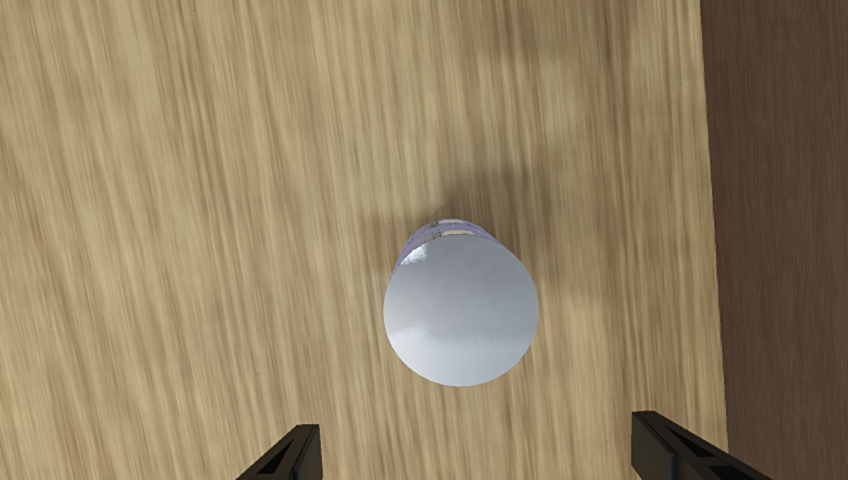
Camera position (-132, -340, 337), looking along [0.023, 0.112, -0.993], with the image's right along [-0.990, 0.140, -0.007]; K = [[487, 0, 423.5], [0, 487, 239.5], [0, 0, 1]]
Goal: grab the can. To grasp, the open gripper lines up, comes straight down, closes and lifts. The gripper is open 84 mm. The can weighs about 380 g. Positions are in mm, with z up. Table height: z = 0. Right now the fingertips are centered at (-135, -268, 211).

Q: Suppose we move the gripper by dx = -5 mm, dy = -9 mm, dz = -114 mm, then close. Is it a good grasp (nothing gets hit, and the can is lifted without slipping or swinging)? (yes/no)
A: yes

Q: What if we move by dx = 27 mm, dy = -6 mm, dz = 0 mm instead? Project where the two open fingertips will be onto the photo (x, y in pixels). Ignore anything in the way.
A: (220, 441) and (528, 429)

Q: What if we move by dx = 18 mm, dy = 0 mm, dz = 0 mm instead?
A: (255, 458) and (563, 447)
